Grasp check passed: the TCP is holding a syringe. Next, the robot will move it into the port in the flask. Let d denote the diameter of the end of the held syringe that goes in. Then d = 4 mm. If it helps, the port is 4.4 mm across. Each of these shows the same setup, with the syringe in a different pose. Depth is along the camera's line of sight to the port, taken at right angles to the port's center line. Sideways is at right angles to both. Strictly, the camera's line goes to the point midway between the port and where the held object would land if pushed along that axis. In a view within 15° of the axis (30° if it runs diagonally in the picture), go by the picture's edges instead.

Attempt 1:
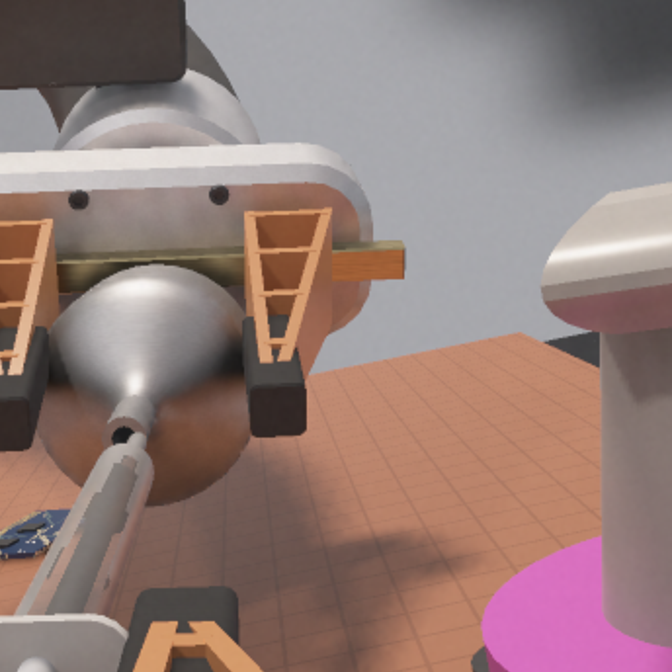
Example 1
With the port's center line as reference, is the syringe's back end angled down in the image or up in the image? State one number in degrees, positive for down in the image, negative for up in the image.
-1
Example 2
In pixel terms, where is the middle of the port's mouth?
(124,438)
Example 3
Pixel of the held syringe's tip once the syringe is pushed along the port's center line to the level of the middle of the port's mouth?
(139,437)
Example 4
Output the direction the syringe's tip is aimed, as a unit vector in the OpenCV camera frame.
[-0.03, 0.04, 1.00]

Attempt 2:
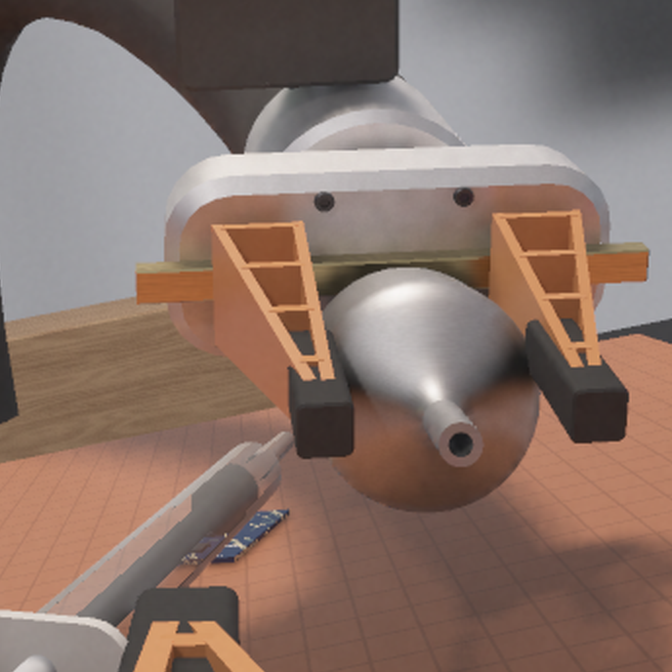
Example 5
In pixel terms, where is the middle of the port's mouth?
(460,444)
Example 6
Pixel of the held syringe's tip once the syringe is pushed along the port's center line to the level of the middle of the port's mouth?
(285,438)
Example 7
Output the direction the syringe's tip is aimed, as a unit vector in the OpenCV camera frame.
[0.25, 0.03, 0.97]

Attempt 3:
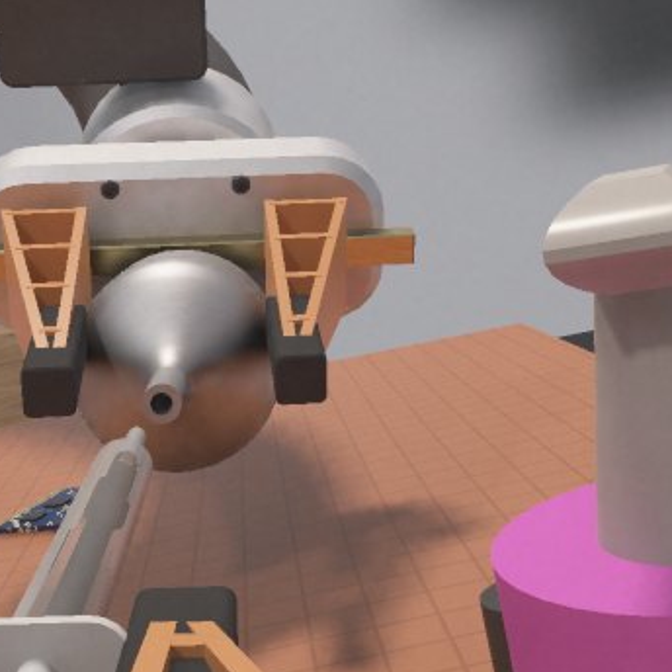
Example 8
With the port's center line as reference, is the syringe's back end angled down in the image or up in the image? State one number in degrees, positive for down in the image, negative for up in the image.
0
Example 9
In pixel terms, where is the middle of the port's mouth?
(161,403)
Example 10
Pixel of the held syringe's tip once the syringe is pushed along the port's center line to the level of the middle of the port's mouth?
(148,408)
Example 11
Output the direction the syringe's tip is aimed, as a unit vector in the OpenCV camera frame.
[-0.03, 0.02, 1.00]

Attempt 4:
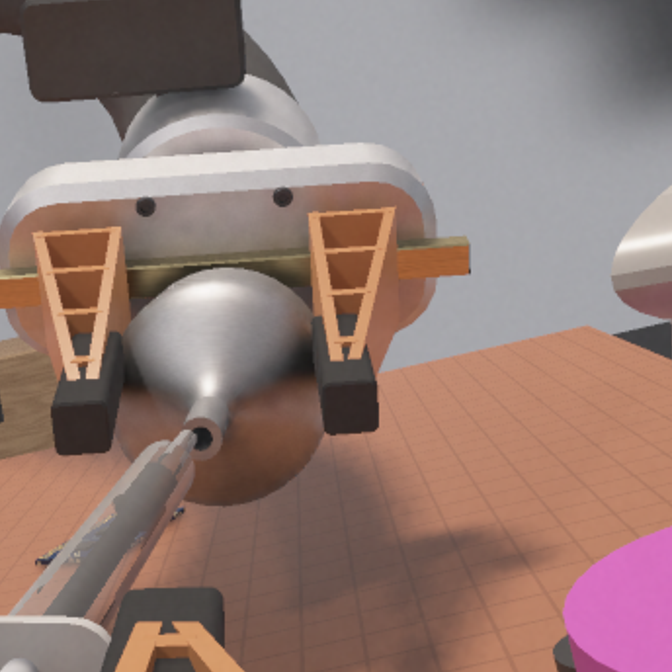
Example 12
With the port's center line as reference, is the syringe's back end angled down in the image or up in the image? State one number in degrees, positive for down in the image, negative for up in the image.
0
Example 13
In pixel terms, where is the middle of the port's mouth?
(200,438)
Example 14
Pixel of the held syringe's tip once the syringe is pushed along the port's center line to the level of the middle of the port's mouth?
(192,428)
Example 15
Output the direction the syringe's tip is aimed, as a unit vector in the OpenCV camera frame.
[0.08, 0.03, 1.00]

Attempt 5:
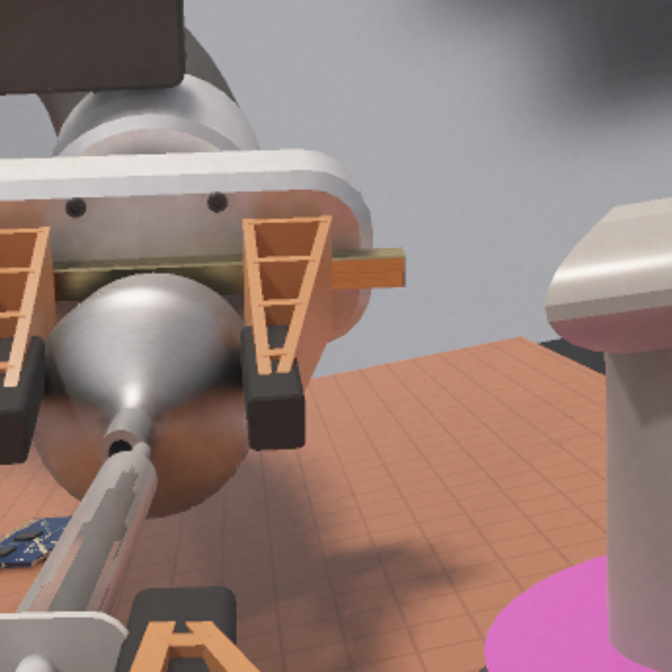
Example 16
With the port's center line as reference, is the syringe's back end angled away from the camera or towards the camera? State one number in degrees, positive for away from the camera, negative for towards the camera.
-2
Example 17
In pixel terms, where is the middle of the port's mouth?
(120,452)
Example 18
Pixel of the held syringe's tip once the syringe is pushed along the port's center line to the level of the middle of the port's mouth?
(141,451)
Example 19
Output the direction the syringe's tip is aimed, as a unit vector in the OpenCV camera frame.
[-0.02, 0.06, 1.00]

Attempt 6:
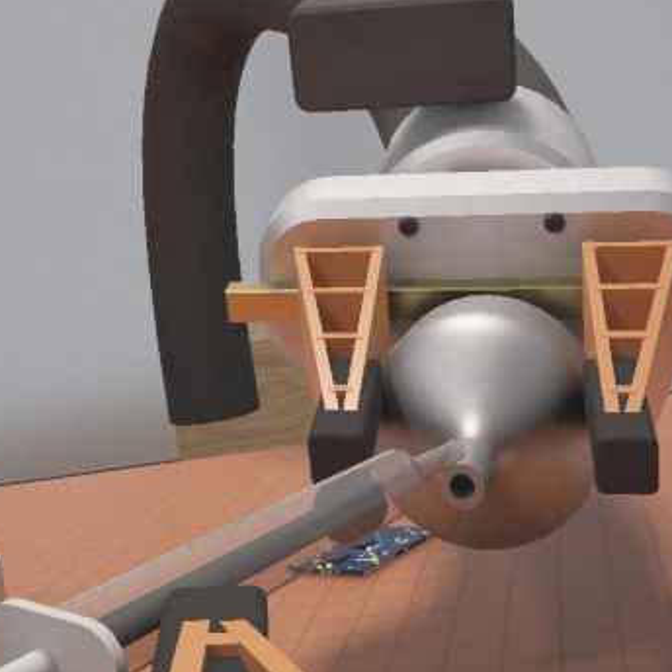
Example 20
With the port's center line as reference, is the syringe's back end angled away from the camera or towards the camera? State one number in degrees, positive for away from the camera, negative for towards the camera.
+7
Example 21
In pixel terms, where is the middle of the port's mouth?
(462,486)
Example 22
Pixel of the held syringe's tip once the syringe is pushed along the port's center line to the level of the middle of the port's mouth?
(462,435)
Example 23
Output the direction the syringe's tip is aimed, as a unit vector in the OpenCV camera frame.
[0.55, 0.01, 0.84]

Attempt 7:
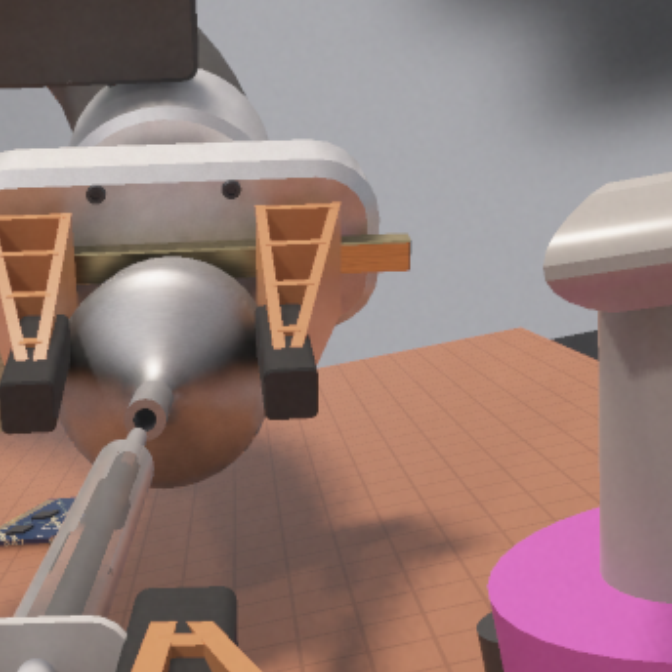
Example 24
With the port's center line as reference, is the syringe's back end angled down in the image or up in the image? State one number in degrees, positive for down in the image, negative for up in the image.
0
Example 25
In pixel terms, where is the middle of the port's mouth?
(144,419)
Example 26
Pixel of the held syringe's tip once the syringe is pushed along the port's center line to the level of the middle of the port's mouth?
(144,419)
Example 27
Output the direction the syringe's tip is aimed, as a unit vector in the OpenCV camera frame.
[-0.03, 0.03, 1.00]
